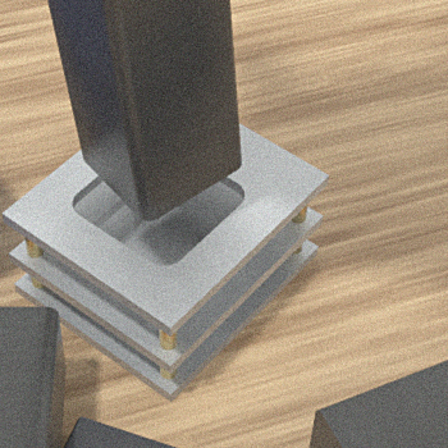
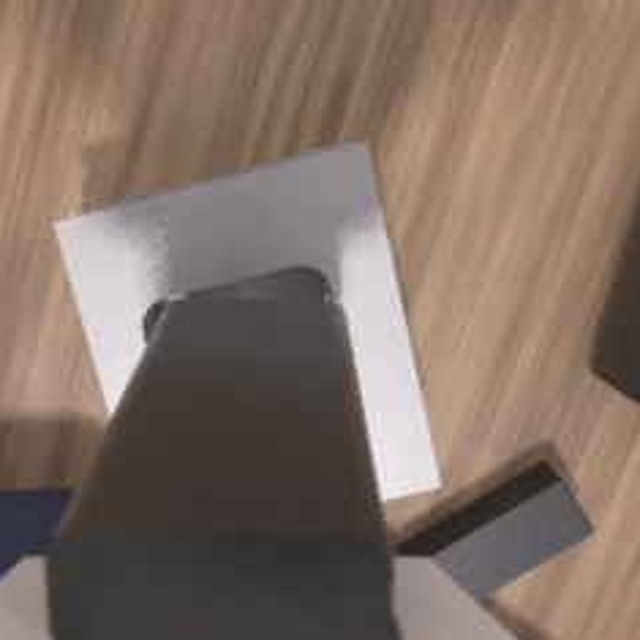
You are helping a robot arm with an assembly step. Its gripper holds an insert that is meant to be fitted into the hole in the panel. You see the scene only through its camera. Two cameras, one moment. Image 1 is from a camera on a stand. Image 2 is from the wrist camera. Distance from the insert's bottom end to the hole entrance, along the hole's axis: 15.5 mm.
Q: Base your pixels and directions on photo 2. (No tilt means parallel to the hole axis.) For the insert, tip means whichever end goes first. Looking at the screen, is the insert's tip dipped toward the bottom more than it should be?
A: No
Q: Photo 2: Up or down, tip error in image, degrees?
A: Up 5°
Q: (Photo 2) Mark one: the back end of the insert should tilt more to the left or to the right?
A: right
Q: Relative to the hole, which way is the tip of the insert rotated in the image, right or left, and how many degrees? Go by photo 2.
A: Right, 3 degrees
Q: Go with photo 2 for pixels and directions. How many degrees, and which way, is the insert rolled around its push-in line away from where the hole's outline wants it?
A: 14° clockwise.
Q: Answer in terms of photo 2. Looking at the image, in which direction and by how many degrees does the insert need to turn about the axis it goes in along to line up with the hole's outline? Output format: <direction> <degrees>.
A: counterclockwise 14
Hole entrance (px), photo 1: [158, 198]
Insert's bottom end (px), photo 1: [161, 159]
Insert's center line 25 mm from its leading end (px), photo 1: [151, 93]
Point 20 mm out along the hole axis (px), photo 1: [158, 149]
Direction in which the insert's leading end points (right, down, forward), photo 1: [0.08, 0.59, 0.80]
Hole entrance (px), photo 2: [252, 374]
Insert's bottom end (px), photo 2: [253, 387]
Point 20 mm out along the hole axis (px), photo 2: [253, 398]
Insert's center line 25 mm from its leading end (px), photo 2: [247, 434]
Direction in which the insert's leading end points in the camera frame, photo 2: [0.06, -0.33, 0.94]
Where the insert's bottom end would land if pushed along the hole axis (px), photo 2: [252, 369]
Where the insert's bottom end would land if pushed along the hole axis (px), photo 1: [162, 197]
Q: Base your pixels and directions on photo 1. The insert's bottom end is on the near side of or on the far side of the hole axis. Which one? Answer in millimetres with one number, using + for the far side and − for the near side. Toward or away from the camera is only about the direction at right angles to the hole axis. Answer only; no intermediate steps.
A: 0.6
